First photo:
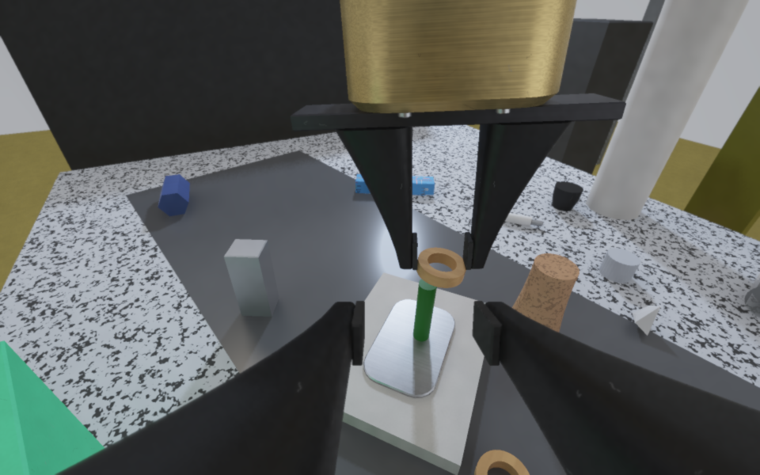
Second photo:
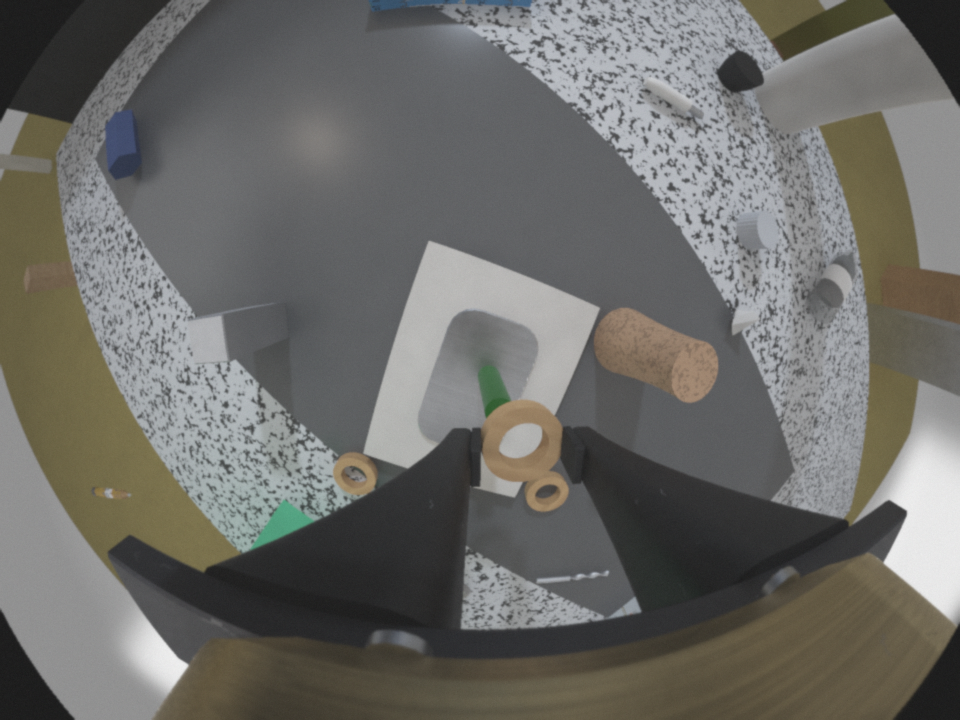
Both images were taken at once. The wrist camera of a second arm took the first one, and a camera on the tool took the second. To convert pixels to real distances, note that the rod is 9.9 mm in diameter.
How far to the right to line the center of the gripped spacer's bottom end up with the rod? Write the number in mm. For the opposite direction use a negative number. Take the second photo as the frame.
-3.1

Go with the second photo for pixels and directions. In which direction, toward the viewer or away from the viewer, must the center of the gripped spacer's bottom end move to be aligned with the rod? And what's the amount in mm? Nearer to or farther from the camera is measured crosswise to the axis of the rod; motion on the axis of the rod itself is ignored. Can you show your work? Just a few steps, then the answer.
The second photo: leading end at [518, 436], rod at [499, 412]
The first photo: leading end at [439, 271], rod at [428, 283]
Let g be the gap along the axis, d the offset away from the second photo's camera, and s the offset to the right in the second photo
s ≈ 3.1 mm
In the second photo it looks 8.8 mm out along the axis: 0.4 g + 0.92 d - 0.03 s = 8.8
In the first photo it looks 6.7 mm out along the axis: 0.75 g - 0.59 d + 0.31 s = 6.7
Solving: g = 11.4 mm, d = 4.7 mm
So: 4.7 mm toward

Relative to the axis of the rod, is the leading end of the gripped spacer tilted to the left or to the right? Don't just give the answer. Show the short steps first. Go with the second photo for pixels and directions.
Leading end at [518, 436]
10 mm back along its center line: [528, 452]
If it were straight, that would be at [525, 453]
The difference has a component of 3.1 px to the right
At about 3.68 px/mm, that's 3.1 / 3.68 = 0.8 mm
Its tail end leans asin(0.8 / 10) = 5° that way, so its leading end points to the left
So: left

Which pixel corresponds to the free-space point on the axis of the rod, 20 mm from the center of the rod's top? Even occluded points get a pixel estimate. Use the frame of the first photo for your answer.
[432, 253]

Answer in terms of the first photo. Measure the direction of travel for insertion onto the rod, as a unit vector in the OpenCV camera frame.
[-0.02, 0.82, 0.57]

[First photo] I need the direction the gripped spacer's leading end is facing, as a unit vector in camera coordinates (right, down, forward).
[-0.11, 0.82, 0.57]

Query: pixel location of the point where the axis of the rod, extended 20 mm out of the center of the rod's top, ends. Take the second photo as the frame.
[508, 440]

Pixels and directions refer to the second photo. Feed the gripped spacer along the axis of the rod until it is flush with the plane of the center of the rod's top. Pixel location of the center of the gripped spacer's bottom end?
[513, 421]

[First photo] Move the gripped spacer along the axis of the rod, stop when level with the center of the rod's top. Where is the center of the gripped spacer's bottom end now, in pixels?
[436, 288]

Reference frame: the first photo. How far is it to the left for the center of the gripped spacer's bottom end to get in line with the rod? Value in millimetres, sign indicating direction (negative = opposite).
4.9

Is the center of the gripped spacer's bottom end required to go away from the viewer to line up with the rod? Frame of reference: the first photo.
yes

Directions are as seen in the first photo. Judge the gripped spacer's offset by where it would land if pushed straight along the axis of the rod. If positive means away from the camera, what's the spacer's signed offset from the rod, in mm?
-2.7 mm
